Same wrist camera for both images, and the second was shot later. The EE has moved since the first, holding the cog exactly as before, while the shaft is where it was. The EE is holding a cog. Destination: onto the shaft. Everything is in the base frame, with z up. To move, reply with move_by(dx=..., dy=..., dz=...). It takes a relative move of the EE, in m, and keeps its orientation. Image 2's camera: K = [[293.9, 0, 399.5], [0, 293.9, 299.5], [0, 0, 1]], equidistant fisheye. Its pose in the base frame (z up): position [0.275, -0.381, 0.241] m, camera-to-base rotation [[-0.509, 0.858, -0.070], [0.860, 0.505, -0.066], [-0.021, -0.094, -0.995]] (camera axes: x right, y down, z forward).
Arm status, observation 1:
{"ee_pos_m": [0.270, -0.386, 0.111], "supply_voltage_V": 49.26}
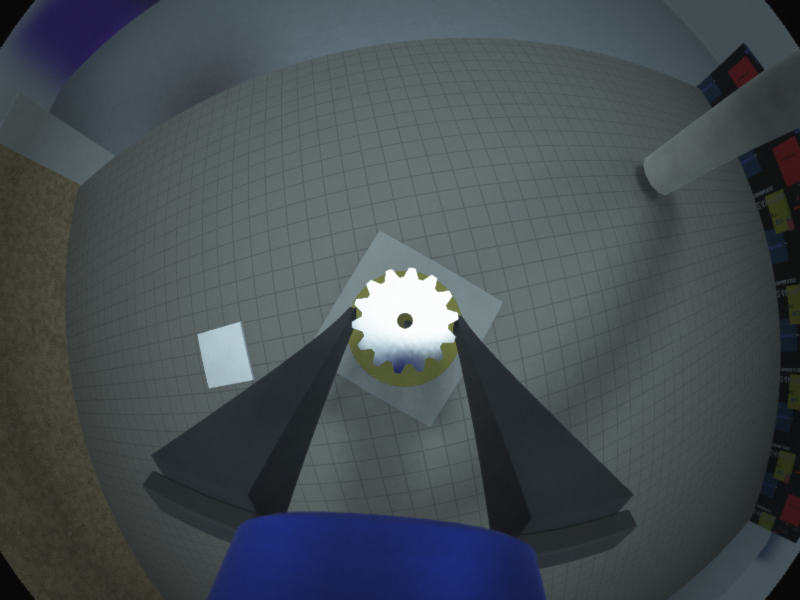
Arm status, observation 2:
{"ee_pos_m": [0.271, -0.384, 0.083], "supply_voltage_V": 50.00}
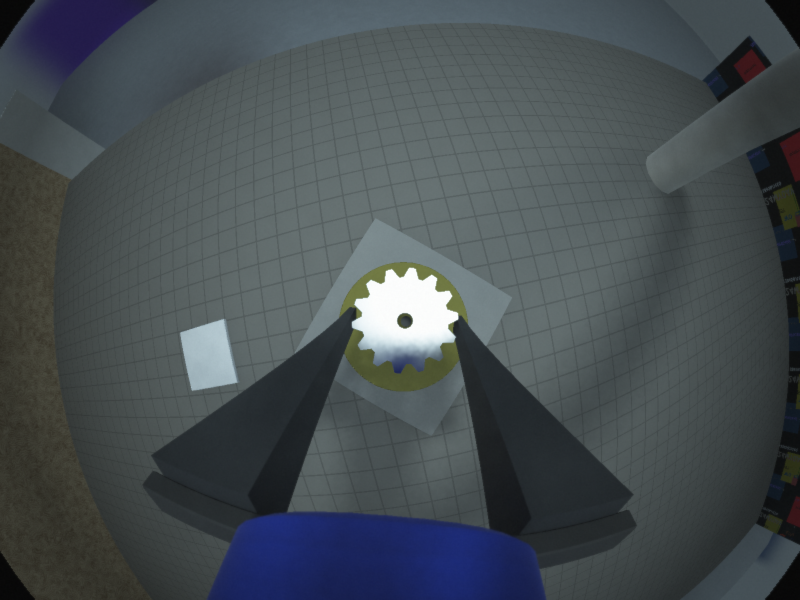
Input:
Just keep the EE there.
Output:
move_by(dx=0.000, dy=0.000, dz=0.000)

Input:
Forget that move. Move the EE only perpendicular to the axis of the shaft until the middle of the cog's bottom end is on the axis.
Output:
move_by(dx=0.000, dy=0.000, dz=0.000)

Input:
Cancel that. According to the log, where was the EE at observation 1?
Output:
[0.270, -0.386, 0.111]
